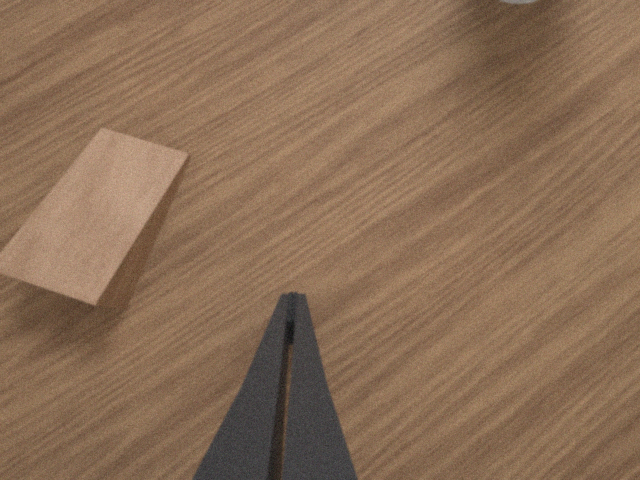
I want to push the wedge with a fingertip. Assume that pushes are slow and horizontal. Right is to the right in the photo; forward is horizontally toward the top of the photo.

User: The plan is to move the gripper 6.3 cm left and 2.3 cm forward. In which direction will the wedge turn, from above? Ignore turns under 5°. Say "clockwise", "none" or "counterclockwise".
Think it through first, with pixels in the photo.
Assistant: The push goes from (294, 303) to (127, 241).
In the photo, it goes mostly left.
The center of mass is at (96, 229). Projected to the push's height, it's at (100, 231).
The push's line passes through the center of mass.
Pushing left, through the center of mass, slides it with almost no turn.
Answer: none

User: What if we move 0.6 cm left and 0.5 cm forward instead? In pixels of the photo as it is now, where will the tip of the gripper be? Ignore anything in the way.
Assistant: (277, 288)

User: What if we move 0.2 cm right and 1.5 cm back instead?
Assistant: (299, 345)

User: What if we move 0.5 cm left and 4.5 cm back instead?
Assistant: (276, 440)

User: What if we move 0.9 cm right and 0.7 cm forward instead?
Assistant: (317, 283)

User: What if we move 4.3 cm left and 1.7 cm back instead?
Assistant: (170, 353)
